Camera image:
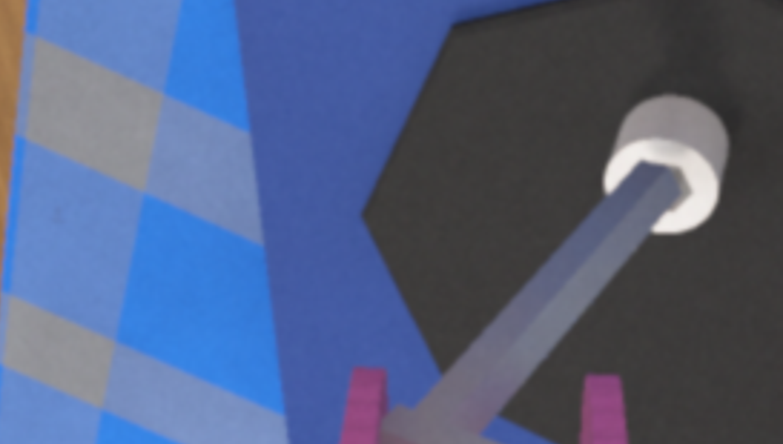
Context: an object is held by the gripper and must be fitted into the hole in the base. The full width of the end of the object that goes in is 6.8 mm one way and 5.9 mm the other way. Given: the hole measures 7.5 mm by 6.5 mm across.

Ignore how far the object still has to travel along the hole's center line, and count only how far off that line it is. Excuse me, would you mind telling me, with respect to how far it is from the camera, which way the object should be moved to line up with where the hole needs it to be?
Farther from the camera
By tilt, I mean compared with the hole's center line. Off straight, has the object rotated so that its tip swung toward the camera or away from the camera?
Toward the camera
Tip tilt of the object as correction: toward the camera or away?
As correction, the tip should be tilted 3° away from the camera.
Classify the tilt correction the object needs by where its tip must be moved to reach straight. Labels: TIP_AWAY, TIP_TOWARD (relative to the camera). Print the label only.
TIP_AWAY
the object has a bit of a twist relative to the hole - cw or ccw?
ccw
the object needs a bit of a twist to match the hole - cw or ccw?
cw
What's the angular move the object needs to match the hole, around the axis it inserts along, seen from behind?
5 degrees clockwise
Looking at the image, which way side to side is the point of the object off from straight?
Right
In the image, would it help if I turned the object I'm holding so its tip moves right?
No
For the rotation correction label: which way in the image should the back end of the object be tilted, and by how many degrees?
Right, 16°
